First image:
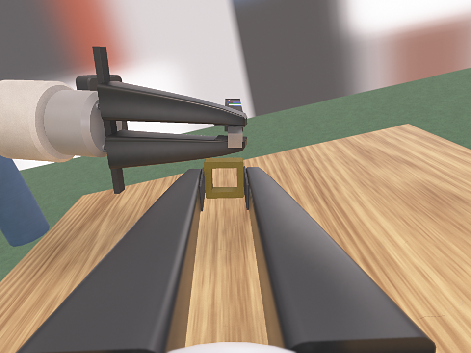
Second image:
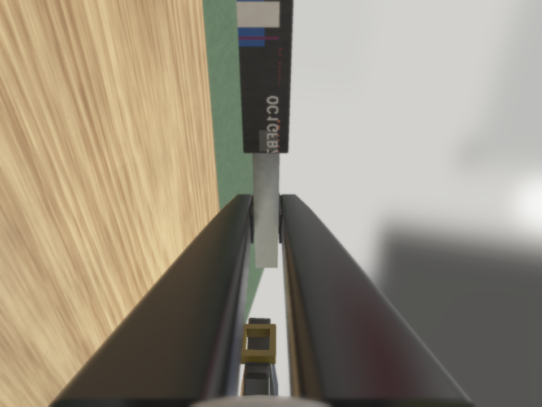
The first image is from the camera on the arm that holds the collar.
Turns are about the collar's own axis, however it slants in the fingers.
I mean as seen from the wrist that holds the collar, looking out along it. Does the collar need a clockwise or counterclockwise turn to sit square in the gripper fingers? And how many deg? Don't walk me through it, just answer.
0°
